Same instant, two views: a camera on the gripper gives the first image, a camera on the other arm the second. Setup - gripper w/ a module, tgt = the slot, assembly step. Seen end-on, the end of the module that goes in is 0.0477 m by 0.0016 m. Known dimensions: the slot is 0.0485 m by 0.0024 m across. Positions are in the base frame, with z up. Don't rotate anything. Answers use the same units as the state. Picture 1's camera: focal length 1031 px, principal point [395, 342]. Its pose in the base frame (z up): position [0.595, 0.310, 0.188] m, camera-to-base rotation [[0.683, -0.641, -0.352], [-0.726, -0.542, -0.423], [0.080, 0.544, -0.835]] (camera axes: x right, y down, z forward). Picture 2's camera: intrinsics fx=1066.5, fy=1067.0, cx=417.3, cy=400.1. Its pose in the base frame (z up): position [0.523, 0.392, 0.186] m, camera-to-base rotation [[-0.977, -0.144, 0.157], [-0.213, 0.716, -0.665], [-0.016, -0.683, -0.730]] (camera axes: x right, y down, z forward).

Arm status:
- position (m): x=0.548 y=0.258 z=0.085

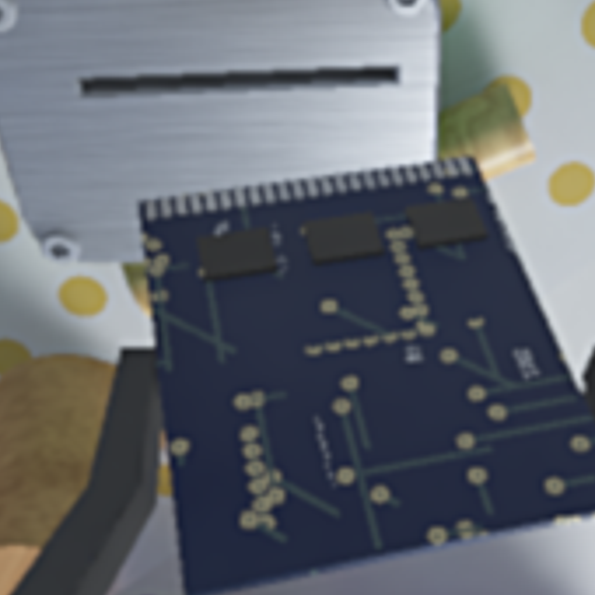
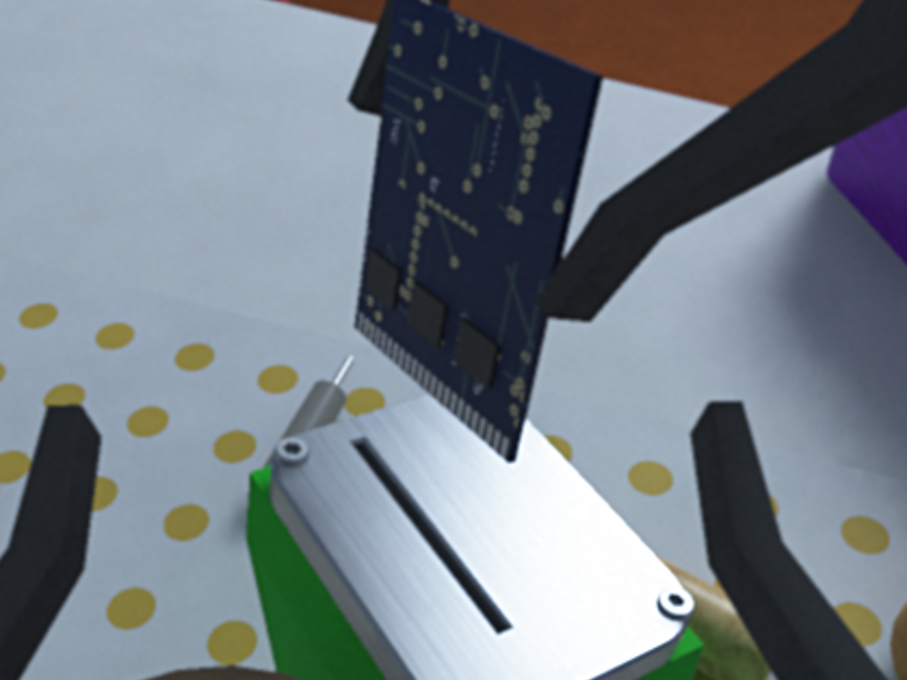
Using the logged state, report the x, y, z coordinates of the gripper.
x=0.548 y=0.258 z=0.085

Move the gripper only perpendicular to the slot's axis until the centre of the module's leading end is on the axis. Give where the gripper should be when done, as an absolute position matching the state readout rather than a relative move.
x=0.543 y=0.267 z=0.086

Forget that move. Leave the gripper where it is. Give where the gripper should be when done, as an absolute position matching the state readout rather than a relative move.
x=0.548 y=0.258 z=0.085
